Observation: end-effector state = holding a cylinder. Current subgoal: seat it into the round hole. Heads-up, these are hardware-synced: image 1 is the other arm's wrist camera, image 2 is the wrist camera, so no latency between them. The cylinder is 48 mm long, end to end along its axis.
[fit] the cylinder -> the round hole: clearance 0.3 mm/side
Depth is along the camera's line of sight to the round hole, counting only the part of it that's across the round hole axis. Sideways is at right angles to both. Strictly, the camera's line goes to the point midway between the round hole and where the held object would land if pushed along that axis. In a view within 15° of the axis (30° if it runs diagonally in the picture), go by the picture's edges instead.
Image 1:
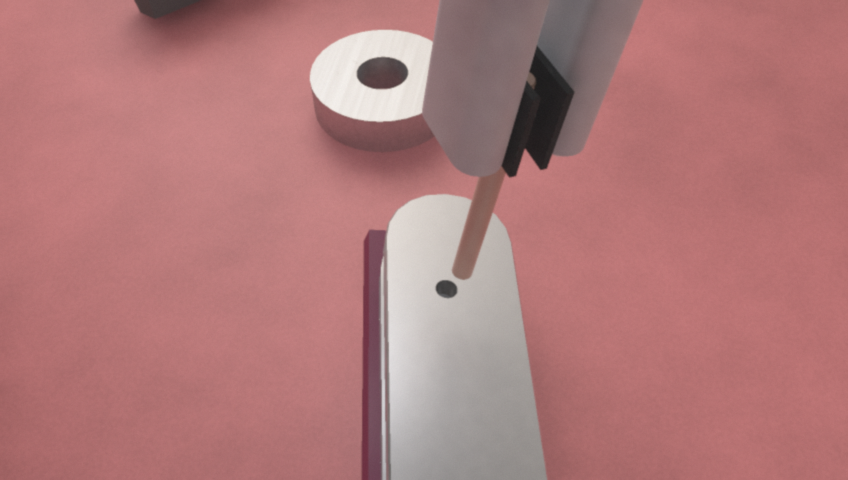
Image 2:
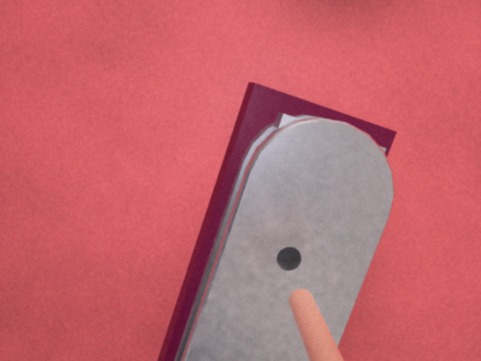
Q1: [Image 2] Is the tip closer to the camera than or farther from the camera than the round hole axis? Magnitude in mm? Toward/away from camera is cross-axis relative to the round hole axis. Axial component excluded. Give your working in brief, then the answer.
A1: Image 2: tip at (300, 299), round hole at (289, 258)
Image 1: tip at (461, 271), round hole at (446, 288)
Let g be the gap along the axis, d the offset away from image 2's camera, and s the offset to the right in image 2
s ≈ -1.2 mm
In image 2 it looks 6.9 mm out along the axis: 0.38 g + 0.92 d + 0.02 s = 6.9
In image 1 it looks 4.0 mm out along the axis: 0.6 g - 0.42 d + 0.69 s = 4.0
Solving: g = 10.3 mm, d = 3.3 mm
So: 3.3 mm farther
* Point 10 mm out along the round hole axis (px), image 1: (454, 259)
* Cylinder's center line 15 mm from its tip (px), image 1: (476, 223)
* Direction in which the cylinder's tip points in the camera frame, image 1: [-0.14, 0.61, 0.78]
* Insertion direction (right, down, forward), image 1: [-0.13, 0.63, 0.77]
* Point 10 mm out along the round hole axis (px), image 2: (299, 279)
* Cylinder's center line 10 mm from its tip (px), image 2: (313, 331)
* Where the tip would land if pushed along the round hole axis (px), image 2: (289, 275)
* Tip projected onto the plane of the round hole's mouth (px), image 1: (453, 301)

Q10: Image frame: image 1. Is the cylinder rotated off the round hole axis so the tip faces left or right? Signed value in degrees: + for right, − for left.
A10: -1
